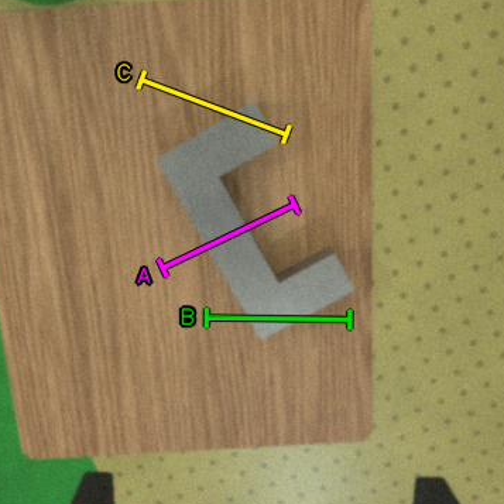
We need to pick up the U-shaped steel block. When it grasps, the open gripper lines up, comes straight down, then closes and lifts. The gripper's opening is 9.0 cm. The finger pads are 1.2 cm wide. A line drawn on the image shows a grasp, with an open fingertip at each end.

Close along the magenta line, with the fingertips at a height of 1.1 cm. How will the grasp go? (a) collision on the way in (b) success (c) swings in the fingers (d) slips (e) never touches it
b
